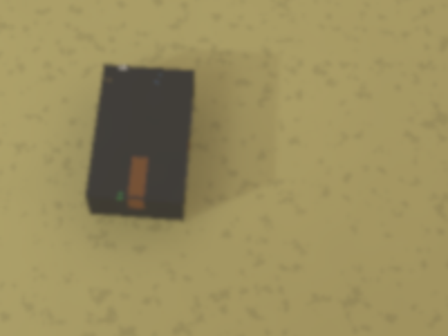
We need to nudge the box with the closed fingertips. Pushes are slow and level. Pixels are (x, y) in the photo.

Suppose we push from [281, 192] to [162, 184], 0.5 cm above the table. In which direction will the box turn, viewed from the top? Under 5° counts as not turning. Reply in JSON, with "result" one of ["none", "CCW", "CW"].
{"result": "CW"}

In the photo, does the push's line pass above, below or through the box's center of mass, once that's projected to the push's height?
Below it

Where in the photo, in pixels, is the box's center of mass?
[142, 141]

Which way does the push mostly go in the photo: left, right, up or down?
left
